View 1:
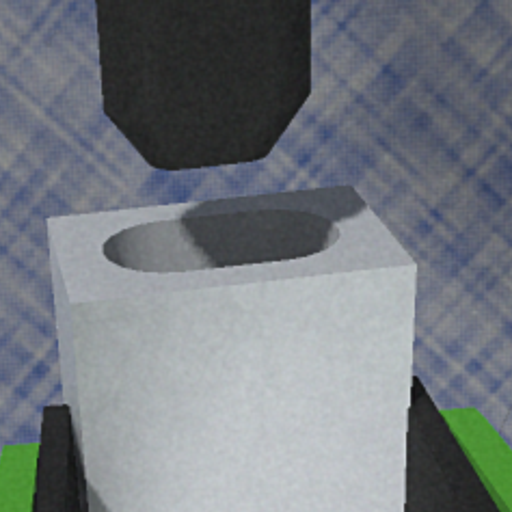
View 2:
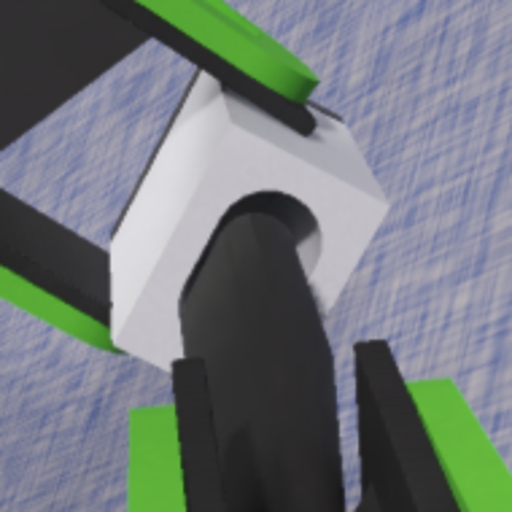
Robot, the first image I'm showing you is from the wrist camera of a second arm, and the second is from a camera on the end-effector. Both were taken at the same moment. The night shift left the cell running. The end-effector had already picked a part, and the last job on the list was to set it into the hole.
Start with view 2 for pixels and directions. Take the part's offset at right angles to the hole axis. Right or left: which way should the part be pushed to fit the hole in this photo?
It should be pushed to the right.
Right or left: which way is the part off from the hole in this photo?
It's off to the left.
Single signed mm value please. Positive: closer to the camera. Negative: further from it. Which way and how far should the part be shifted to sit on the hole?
-3.0
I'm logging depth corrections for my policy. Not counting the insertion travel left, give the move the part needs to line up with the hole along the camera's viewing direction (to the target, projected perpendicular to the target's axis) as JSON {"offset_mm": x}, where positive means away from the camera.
{"offset_mm": 3.0}
